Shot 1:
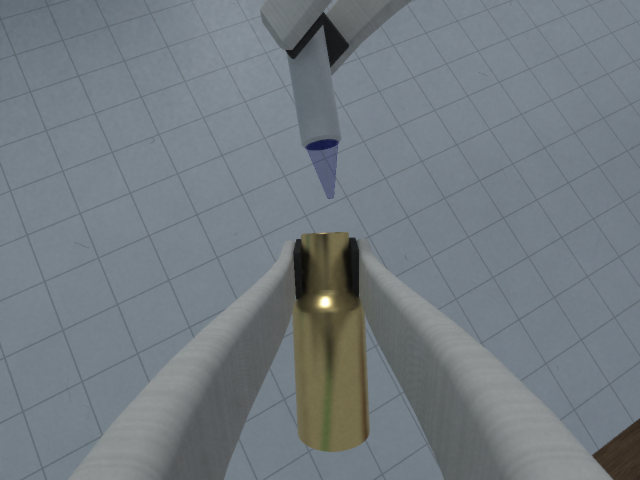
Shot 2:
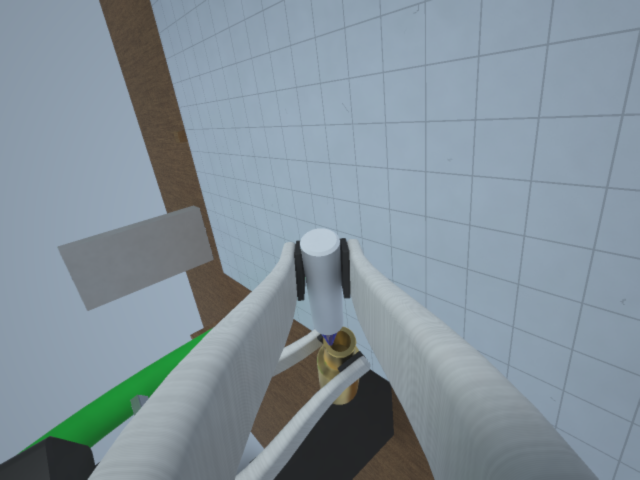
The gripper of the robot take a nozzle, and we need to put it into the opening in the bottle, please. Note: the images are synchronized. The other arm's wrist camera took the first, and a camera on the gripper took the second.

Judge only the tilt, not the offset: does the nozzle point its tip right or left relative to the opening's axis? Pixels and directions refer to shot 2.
right
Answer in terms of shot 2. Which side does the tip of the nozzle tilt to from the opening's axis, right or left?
right
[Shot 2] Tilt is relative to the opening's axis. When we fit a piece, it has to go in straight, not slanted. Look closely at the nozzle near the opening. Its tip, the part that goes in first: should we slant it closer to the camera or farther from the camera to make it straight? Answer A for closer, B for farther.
B
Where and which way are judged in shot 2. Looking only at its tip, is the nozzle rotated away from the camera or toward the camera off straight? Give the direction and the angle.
Toward the camera, 6°
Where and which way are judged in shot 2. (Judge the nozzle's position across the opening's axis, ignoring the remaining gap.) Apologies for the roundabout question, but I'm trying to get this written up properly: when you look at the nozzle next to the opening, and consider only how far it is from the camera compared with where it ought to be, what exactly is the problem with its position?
It's too close to the camera
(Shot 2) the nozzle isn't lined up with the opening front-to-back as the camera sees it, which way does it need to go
back, away from the camera
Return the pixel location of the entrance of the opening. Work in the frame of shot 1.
(324, 232)
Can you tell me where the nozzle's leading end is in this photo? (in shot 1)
(330, 198)
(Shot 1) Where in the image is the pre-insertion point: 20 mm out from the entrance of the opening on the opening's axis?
(322, 176)
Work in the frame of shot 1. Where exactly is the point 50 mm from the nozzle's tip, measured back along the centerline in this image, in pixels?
(306, 51)
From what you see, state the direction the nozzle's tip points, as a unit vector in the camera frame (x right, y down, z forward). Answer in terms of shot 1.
[0.16, 0.99, -0.02]
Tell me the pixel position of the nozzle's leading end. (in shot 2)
(330, 343)
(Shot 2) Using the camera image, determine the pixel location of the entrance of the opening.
(339, 341)
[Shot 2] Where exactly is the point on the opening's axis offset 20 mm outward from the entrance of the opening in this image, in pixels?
(340, 323)
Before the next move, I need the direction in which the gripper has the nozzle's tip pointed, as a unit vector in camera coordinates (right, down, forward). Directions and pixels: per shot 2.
[0.07, 0.72, 0.69]
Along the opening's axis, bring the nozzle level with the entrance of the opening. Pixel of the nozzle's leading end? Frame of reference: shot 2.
(330, 352)
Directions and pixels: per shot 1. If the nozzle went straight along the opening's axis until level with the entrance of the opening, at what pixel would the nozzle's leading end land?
(332, 232)
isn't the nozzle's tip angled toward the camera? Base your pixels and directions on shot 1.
yes
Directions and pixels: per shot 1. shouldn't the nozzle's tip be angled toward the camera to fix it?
no
